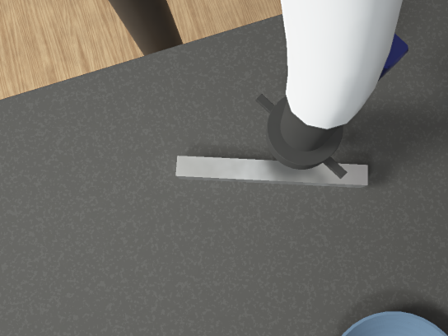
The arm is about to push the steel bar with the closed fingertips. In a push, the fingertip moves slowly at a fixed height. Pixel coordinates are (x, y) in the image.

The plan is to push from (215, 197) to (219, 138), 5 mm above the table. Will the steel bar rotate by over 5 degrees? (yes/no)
yes
